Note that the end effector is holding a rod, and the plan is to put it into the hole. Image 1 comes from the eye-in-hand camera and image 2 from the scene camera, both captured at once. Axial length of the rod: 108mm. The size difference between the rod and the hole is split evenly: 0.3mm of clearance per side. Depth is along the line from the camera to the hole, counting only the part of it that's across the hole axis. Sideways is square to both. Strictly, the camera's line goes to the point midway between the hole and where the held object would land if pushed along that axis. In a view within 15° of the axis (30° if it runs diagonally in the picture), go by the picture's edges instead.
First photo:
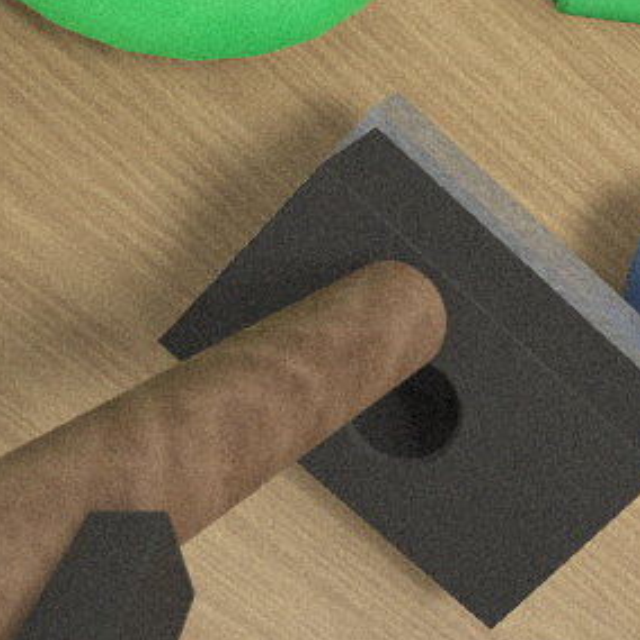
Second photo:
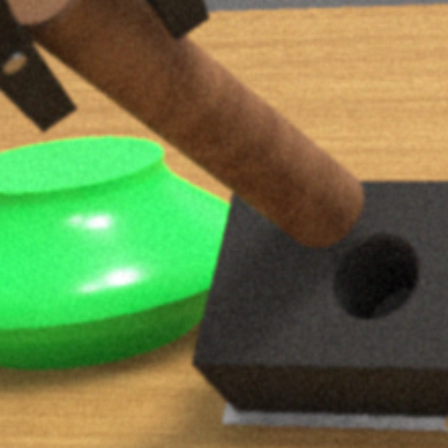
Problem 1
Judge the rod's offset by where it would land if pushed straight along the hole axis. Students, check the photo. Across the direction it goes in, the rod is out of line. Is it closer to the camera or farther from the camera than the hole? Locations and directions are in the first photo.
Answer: Closer
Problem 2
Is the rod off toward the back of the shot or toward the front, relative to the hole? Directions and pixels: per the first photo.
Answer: Toward the front
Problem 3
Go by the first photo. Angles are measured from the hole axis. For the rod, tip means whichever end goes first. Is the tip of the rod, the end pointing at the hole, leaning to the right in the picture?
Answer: Yes
